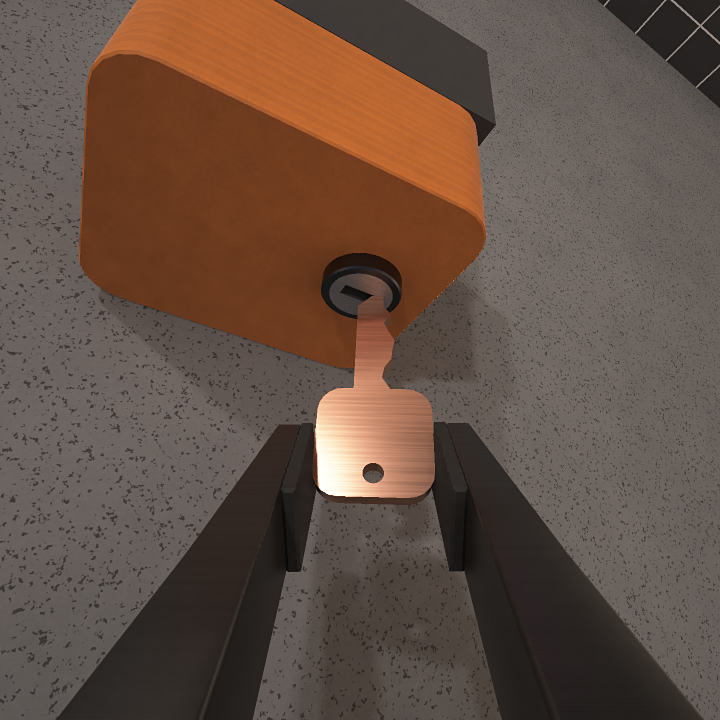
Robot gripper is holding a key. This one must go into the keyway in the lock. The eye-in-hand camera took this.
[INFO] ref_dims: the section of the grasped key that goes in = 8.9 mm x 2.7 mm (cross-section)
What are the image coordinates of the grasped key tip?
[377, 300]
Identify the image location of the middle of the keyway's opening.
[360, 295]
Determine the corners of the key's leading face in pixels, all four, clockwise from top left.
[371, 296], [383, 296], [383, 303], [371, 303]
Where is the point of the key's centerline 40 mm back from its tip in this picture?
[373, 458]
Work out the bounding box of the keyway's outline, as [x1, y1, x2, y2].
[339, 284, 381, 306]
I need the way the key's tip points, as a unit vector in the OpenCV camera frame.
[0.04, -0.82, 0.57]
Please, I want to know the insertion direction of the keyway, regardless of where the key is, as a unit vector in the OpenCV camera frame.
[0.07, -0.83, 0.55]
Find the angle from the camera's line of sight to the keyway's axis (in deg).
50°
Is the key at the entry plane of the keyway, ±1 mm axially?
Yes
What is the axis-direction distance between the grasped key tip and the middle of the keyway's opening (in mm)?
0.2 mm
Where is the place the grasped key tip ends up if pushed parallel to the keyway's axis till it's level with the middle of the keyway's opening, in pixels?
[377, 299]
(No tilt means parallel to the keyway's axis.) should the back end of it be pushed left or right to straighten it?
left
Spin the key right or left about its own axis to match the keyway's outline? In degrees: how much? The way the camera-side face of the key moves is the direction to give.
Right, 28°
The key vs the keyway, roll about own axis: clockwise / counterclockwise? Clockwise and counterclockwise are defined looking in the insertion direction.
Counterclockwise
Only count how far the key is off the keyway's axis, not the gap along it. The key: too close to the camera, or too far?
Too far
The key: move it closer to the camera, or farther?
Closer
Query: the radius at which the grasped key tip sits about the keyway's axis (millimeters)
4.1 mm
